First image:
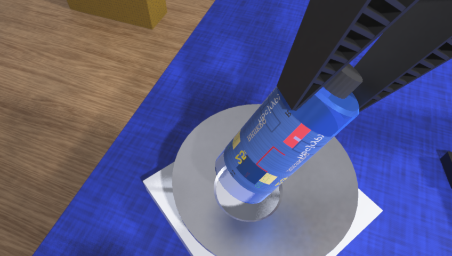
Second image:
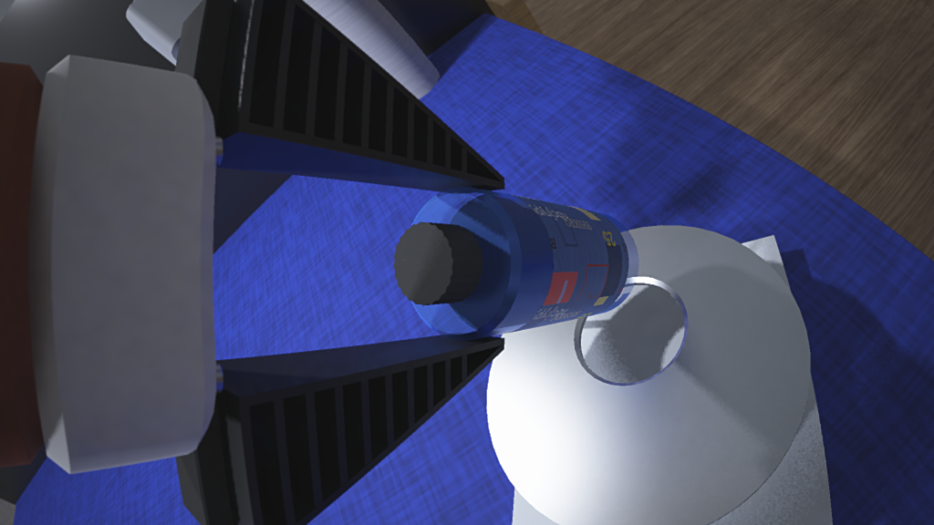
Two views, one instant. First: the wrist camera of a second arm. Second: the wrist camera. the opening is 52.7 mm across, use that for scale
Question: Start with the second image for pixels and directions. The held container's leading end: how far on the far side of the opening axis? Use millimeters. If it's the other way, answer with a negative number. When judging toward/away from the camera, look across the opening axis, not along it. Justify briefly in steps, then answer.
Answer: The second image: lower end at (593,263), opening at (629,328)
The first image: lower end at (240,177), opening at (248,188)
Let g be the gap along the axis, d the offset away from the second image's camera, and s the offset to the right in the second image
s ≈ 1.9 mm
In the second image it looks 31.7 mm out along the axis: 0.51 g + 0.86 d - 0.01 s = 31.7
In the first image it looks 6.4 mm out along the axis: 0.45 g - 0.84 d + 0.29 s = 6.4
Solving: g = 38.8 mm, d = 13.8 mm
=> 13.8
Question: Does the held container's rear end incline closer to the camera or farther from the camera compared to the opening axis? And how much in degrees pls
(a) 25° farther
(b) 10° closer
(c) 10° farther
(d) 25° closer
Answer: d
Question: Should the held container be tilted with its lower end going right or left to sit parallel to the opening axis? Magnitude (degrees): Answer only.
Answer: left, 21°
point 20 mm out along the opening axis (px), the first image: (249,176)
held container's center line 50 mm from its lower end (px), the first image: (284,132)
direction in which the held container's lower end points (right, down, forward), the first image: [-0.51, 0.64, 0.57]
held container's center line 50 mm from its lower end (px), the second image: (530,263)
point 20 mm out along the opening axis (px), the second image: (617,309)
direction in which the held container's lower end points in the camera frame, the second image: [0.64, 0.00, 0.77]
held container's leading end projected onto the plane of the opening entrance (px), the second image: (619,306)
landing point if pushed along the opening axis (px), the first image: (238,201)
